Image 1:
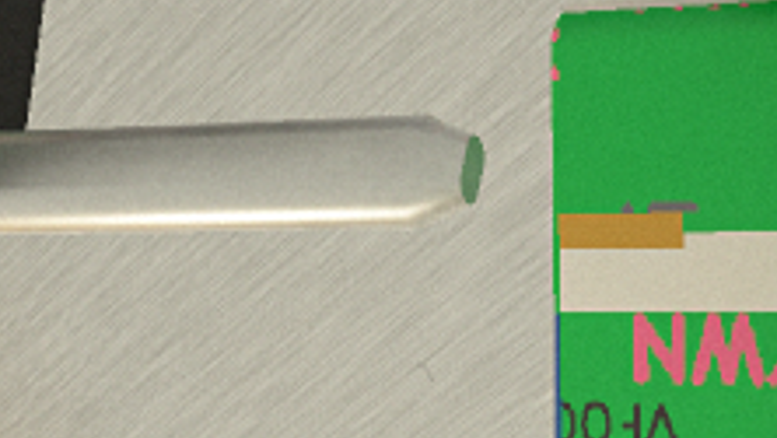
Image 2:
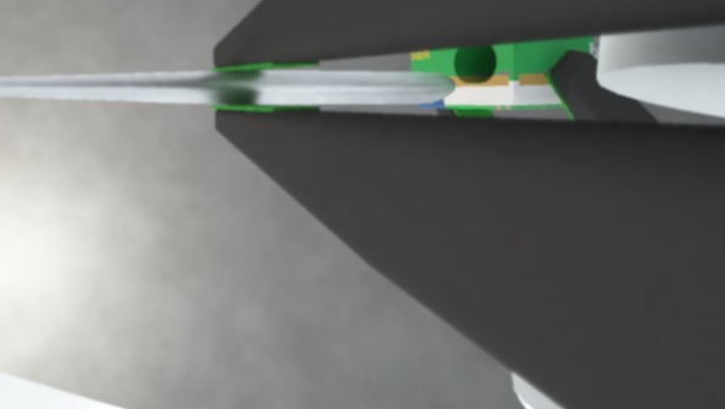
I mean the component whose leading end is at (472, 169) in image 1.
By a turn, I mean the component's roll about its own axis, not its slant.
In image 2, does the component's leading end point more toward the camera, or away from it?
away
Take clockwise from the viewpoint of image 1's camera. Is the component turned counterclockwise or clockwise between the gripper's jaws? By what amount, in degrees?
28 degrees clockwise
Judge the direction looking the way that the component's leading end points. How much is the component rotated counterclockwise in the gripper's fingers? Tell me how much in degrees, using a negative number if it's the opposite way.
28
